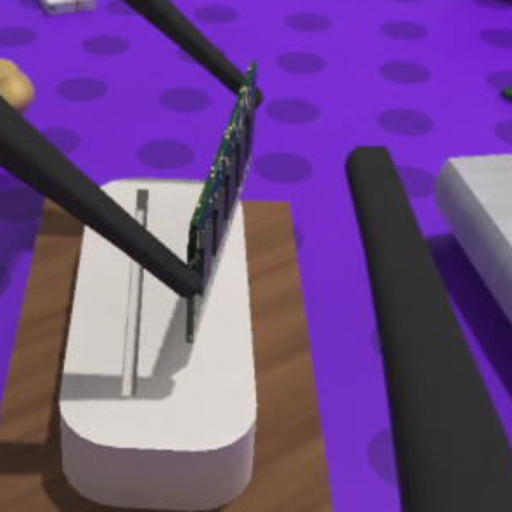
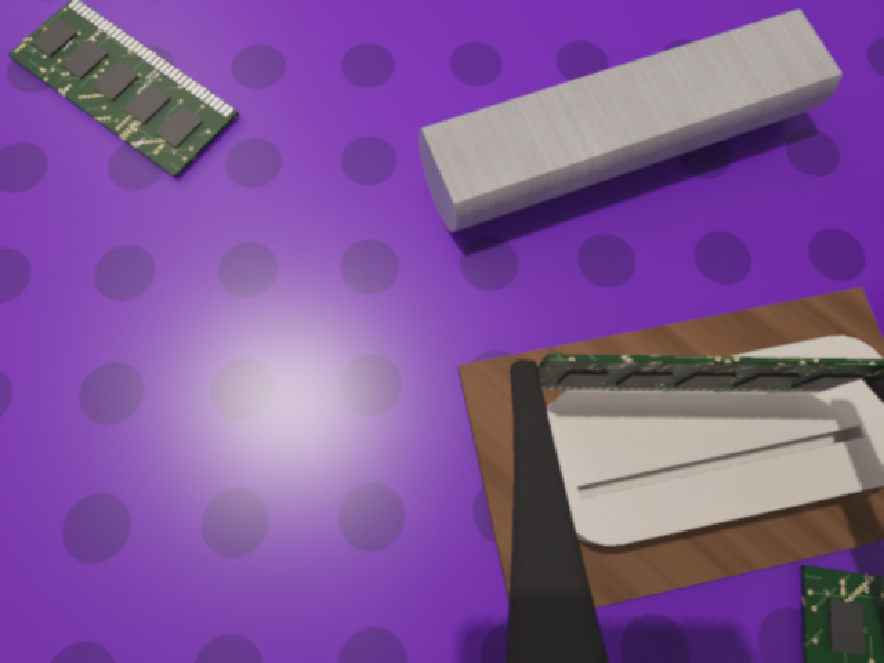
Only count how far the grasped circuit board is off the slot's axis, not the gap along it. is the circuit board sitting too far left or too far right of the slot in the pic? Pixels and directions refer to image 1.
too far right
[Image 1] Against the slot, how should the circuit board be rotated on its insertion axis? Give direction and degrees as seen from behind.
Anticlockwise 12°
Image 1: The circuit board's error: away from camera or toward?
Away from the camera.
